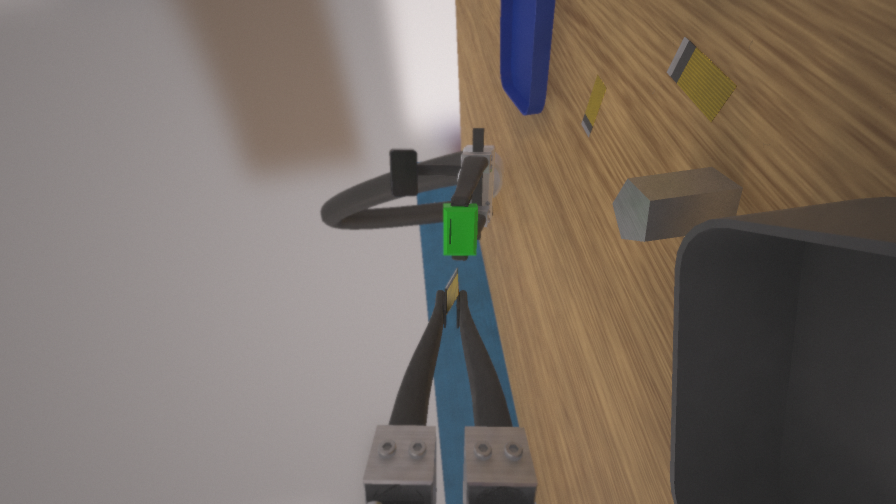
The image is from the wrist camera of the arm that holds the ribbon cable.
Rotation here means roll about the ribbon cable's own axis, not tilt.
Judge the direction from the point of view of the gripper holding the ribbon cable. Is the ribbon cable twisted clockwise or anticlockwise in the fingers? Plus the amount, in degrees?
Clockwise, 27.6 deg
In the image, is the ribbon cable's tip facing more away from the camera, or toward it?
Away
